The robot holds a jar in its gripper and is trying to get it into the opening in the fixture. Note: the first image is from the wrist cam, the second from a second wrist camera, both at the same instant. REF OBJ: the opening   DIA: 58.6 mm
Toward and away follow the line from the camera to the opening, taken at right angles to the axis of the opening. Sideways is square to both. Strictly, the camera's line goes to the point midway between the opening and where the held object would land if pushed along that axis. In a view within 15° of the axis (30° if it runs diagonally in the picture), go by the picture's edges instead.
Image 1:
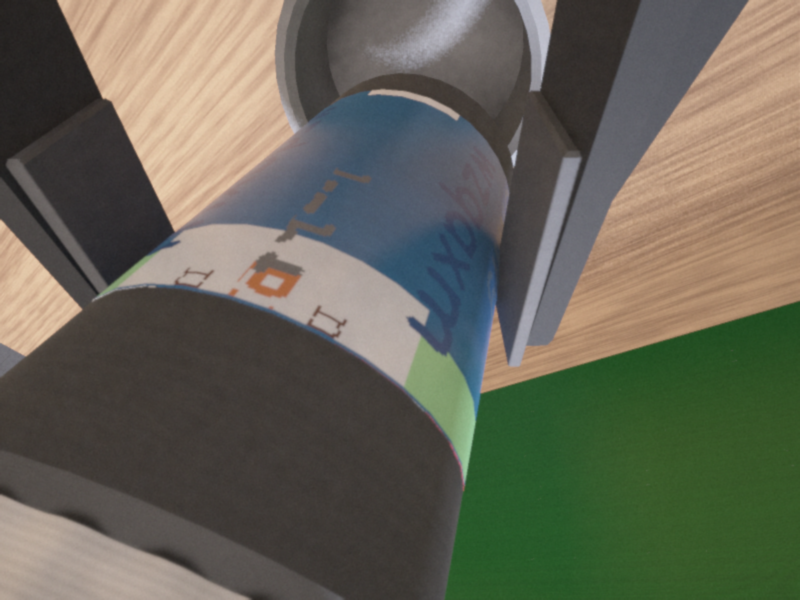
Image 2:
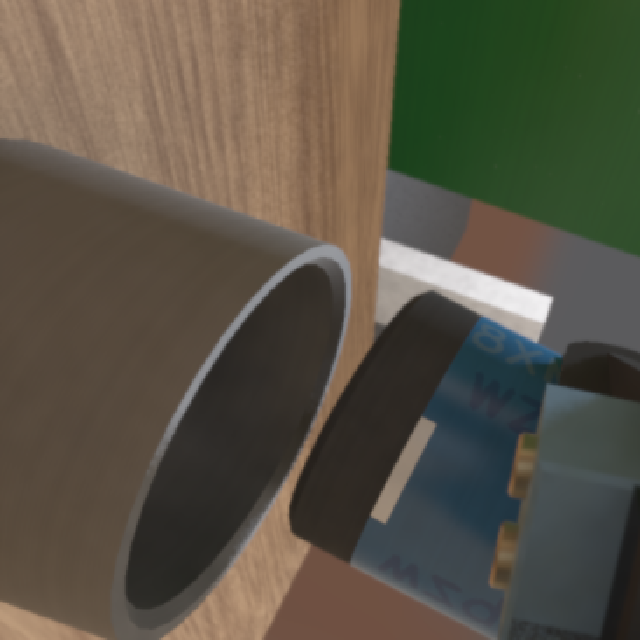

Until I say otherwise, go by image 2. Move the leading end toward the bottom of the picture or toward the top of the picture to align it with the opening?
down
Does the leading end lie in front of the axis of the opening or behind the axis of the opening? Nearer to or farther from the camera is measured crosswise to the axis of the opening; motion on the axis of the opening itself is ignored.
behind
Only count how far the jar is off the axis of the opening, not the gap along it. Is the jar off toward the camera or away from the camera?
away from the camera
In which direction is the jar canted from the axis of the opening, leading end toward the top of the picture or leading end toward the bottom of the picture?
up
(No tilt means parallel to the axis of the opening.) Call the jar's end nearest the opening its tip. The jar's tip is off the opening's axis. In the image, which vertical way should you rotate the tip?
Down
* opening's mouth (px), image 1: (408, 92)
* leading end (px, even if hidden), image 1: (410, 182)
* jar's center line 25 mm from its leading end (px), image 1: (380, 236)
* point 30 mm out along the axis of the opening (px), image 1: (388, 143)
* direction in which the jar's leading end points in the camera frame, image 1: [0.28, -0.65, 0.70]
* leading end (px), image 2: (362, 400)
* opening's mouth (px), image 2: (261, 425)
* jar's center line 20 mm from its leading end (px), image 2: (450, 445)
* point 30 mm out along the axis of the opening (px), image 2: (422, 483)
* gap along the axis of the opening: 11.6 mm
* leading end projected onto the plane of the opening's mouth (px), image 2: (309, 381)
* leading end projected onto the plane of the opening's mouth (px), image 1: (416, 162)
